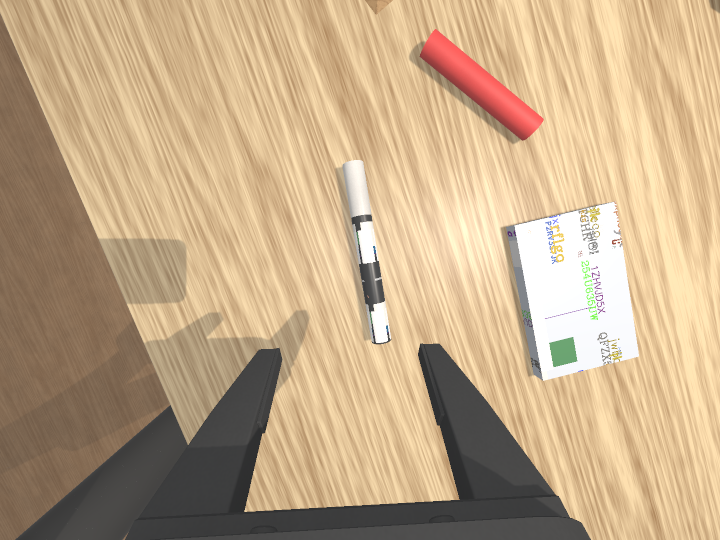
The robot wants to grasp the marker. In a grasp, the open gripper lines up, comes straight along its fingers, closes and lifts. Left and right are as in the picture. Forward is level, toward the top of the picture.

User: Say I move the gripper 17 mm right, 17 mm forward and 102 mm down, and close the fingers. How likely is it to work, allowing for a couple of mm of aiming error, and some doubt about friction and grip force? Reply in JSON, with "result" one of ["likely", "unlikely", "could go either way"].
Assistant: {"result": "likely"}

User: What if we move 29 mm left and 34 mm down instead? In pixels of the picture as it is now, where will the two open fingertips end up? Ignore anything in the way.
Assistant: [240, 328] and [345, 325]

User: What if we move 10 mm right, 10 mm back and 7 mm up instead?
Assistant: [305, 388] and [450, 382]
